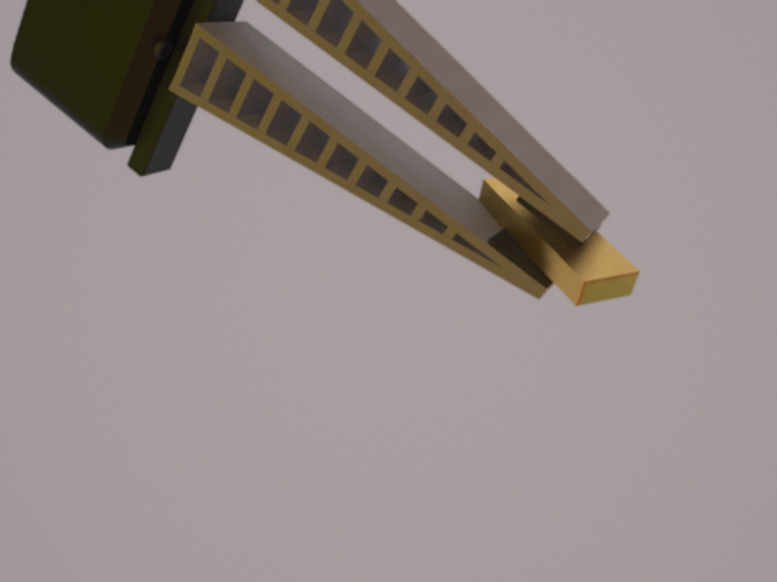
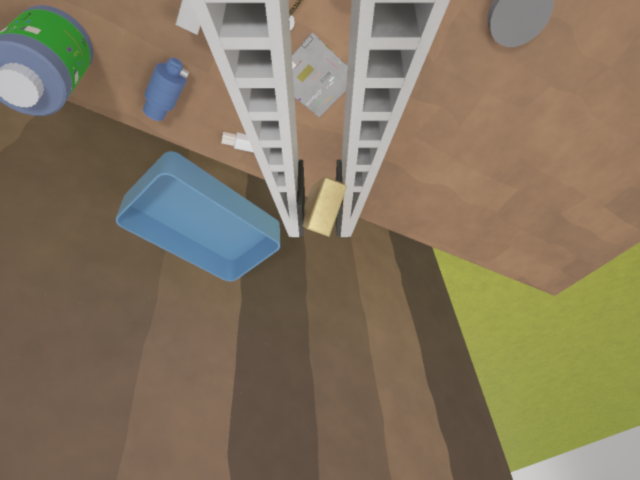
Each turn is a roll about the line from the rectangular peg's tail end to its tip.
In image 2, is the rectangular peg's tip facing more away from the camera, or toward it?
Away

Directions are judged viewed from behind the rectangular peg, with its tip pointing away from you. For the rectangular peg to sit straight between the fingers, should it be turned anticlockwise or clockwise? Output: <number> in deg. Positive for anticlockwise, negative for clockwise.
19

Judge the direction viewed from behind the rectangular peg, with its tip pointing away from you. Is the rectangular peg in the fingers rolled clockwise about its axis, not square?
Yes

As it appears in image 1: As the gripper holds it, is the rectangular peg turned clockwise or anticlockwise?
Anticlockwise
